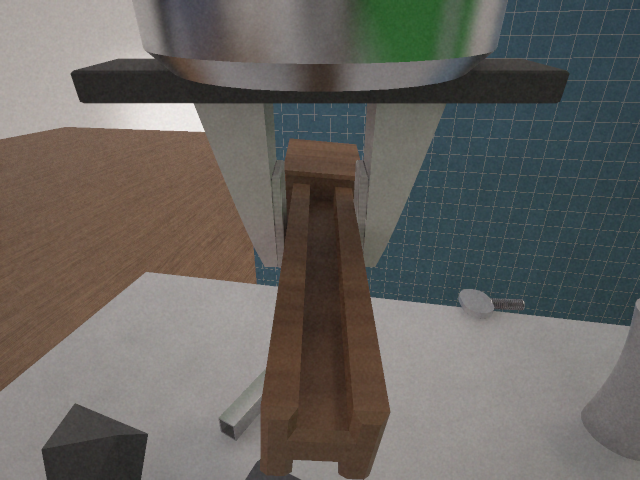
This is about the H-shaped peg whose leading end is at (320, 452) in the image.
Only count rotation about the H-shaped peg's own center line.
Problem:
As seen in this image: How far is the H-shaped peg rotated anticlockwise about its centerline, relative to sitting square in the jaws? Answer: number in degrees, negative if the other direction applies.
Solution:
-5
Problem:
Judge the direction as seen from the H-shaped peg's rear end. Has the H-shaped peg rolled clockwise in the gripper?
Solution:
No
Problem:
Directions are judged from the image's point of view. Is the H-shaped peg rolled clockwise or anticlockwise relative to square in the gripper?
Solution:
Clockwise
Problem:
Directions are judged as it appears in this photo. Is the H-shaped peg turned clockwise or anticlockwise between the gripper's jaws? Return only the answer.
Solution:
Clockwise
